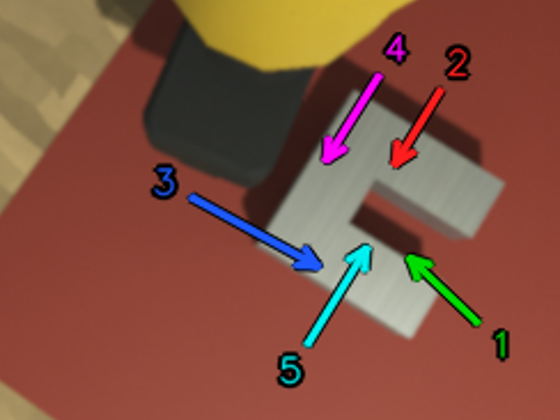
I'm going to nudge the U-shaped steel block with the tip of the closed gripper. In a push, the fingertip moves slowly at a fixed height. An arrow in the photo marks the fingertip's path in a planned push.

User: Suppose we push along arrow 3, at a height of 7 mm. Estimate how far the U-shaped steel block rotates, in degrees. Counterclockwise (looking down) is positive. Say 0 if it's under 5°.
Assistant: 25
